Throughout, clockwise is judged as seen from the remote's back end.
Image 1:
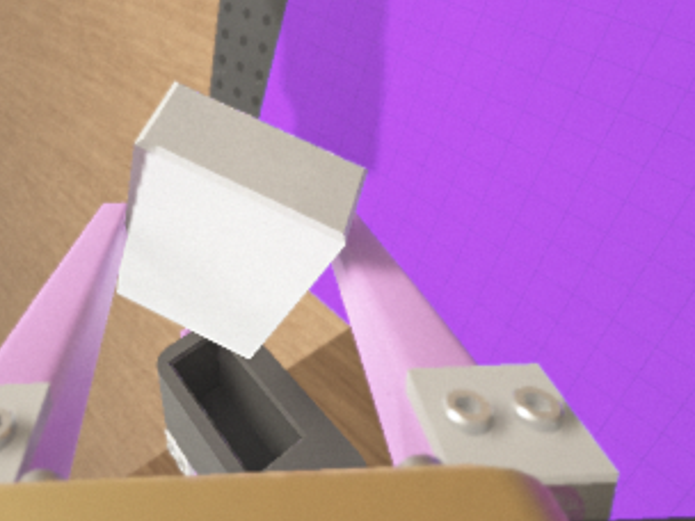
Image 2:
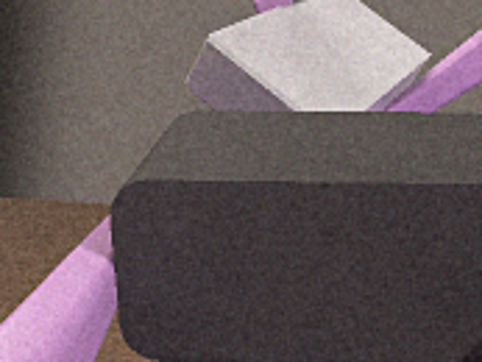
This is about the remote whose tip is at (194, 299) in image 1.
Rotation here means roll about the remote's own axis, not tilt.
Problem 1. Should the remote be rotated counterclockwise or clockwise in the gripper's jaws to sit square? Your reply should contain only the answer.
counterclockwise

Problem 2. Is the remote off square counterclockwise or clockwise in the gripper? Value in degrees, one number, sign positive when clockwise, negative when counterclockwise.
25.0

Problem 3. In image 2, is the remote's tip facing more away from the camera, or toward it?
toward
